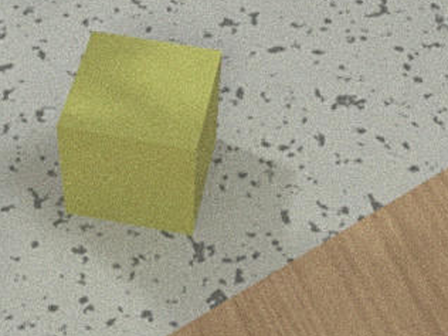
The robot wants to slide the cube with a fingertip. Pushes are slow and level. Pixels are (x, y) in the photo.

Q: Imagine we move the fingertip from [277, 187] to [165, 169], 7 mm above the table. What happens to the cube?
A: It slides along with almost no turn.
